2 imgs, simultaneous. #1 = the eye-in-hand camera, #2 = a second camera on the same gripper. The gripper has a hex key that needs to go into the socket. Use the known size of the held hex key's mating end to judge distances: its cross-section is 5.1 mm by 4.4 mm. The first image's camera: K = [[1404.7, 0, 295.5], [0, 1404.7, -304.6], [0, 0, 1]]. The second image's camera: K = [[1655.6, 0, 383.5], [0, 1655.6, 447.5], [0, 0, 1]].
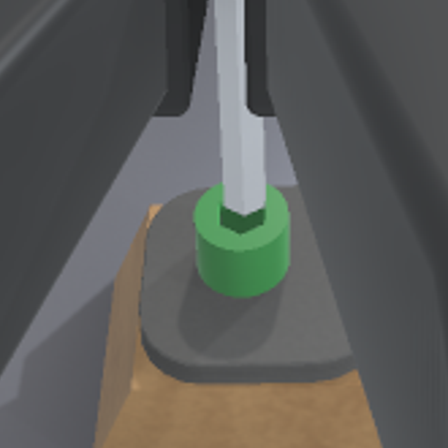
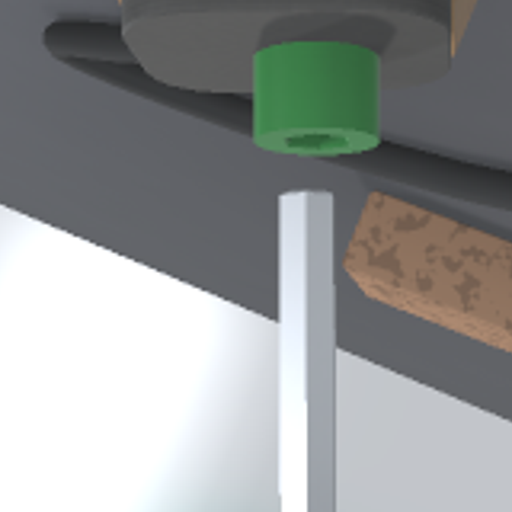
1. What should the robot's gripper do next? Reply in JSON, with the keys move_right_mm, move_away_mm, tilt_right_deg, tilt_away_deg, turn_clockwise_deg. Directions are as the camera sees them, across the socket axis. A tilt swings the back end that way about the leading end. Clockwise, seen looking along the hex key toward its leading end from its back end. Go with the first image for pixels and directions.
{"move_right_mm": -0.5, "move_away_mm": 3.0, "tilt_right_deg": 0, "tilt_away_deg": 0, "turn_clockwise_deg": -1}
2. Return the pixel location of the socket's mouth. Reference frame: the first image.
(241, 213)
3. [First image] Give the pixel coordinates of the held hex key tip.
(245, 199)
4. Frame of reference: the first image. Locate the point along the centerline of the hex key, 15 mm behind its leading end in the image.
(241, 94)
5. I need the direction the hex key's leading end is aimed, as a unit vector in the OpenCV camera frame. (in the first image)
[0.01, 0.90, 0.44]
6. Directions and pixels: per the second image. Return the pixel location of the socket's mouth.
(317, 141)
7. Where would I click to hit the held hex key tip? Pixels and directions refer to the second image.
(307, 194)
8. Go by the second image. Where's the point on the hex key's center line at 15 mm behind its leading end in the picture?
(308, 373)
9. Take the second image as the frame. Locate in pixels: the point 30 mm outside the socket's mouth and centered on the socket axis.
(319, 493)
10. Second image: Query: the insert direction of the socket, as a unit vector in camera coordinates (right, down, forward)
[-0.01, -1.00, 0.04]
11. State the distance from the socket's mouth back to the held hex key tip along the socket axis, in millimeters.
5.1
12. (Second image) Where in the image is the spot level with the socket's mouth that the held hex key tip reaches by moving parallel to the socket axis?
(306, 134)
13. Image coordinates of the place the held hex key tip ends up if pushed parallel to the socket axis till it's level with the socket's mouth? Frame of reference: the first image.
(246, 233)
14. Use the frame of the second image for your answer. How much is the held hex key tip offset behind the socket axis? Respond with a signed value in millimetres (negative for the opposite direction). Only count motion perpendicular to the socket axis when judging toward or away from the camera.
-2.9
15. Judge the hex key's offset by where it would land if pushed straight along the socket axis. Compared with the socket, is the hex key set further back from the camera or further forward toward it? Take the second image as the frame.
Further forward
